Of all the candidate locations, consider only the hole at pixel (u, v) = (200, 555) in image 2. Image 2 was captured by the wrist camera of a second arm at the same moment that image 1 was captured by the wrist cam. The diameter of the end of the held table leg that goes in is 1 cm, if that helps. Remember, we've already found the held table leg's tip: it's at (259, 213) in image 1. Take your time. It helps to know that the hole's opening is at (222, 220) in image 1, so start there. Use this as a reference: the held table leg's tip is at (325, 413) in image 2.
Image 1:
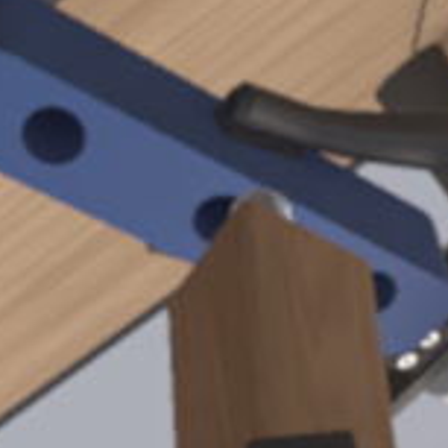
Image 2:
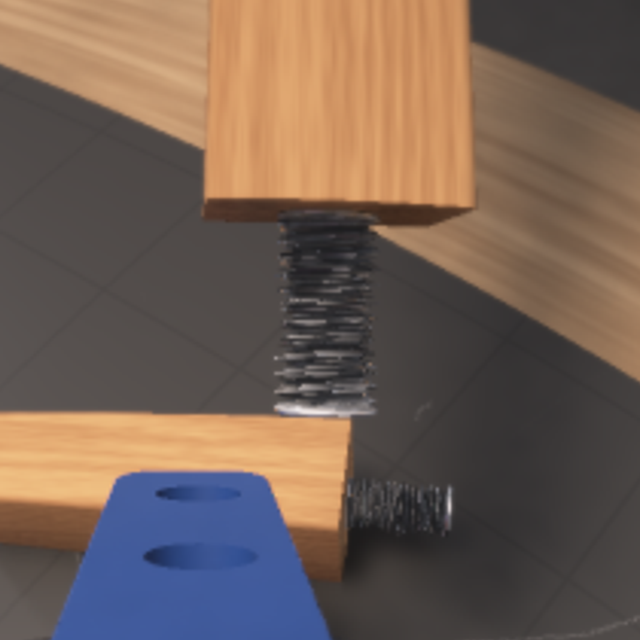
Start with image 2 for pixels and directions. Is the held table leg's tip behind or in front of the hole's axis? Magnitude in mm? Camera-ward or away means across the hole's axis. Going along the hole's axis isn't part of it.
Behind, 1.9 mm

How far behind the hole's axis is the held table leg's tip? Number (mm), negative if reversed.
1.9

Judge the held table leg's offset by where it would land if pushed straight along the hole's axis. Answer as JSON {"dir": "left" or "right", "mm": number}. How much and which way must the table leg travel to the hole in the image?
{"dir": "left", "mm": 11.8}
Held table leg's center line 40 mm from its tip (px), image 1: (275, 378)
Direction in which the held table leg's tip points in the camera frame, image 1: [0.00, -0.76, 0.65]
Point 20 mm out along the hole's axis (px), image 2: (200, 347)
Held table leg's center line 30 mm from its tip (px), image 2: (328, 102)
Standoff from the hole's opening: 13.8 mm
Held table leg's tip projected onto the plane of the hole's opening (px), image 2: (322, 553)
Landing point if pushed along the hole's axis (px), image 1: (253, 166)

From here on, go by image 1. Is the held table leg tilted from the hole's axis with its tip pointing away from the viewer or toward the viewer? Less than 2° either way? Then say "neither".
neither

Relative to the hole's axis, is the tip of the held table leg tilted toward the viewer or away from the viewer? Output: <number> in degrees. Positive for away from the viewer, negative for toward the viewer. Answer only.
1

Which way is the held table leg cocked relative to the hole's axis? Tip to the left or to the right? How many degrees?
Right, 1°
